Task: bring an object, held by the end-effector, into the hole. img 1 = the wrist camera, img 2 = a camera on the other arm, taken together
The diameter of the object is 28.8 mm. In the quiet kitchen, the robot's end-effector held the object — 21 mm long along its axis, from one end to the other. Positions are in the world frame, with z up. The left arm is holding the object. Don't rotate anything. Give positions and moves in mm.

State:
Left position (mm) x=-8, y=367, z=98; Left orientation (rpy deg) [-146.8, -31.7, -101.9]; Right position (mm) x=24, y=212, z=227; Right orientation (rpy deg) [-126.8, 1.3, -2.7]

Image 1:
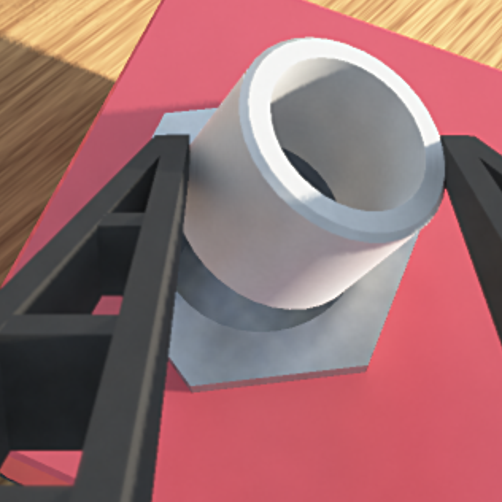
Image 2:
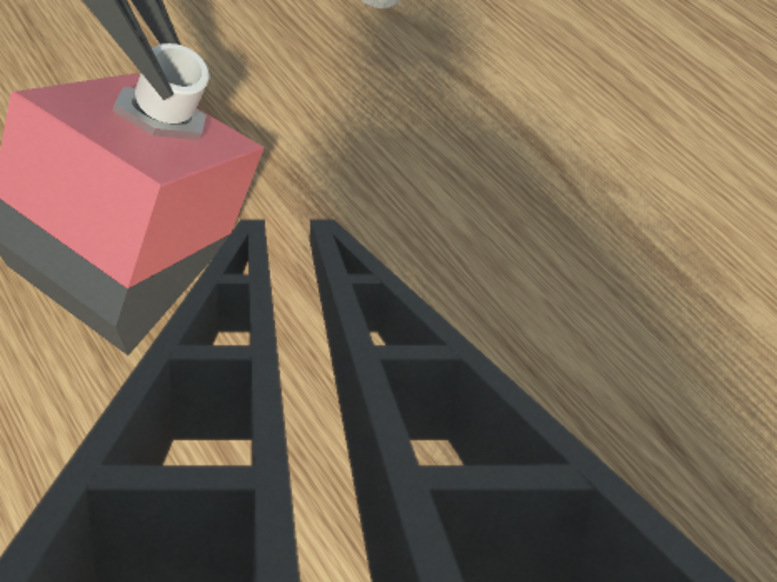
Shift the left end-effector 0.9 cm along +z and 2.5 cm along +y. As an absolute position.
x=-8, y=392, z=107
